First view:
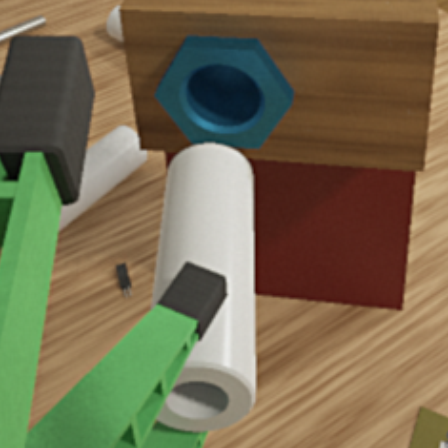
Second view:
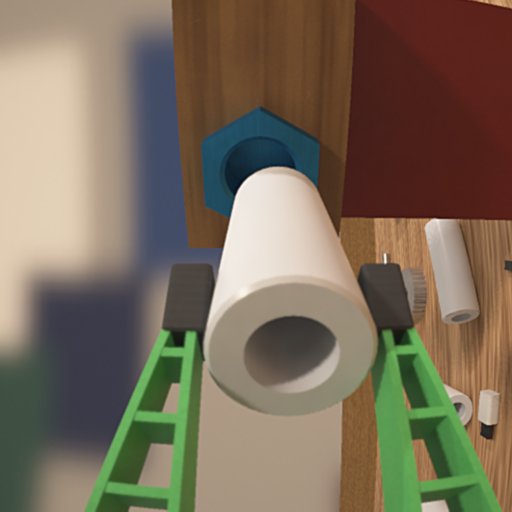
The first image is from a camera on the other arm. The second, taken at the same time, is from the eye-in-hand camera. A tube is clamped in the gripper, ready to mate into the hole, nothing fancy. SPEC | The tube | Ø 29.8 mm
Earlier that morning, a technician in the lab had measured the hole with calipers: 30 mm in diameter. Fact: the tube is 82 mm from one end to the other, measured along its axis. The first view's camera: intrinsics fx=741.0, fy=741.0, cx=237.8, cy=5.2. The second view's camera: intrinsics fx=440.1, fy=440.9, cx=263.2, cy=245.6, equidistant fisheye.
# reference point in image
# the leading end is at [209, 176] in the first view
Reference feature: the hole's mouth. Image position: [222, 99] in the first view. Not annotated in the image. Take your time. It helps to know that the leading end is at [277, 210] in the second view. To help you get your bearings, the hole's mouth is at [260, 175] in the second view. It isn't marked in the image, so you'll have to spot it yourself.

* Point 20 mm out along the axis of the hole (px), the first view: [212, 133]
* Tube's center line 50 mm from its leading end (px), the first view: [203, 296]
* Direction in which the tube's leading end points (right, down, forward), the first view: [0.01, -0.50, 0.86]
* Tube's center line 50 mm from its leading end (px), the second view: [284, 274]
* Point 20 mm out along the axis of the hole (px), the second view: [260, 195]
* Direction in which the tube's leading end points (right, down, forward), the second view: [0.00, -0.37, 0.93]
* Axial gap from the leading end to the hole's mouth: 35.9 mm
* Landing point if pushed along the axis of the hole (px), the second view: [275, 171]
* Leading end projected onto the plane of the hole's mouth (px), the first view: [227, 112]

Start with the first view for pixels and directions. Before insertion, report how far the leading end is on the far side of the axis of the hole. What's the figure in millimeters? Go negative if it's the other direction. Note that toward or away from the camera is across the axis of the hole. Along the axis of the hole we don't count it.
5.4

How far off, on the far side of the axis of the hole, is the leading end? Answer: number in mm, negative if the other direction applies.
5.4

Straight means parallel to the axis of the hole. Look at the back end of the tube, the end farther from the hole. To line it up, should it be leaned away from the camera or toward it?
Away

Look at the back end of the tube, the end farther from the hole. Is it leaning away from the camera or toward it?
Toward it

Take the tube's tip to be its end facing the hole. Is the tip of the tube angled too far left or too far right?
Too far left

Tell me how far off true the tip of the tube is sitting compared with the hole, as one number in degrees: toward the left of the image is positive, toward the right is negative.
9°
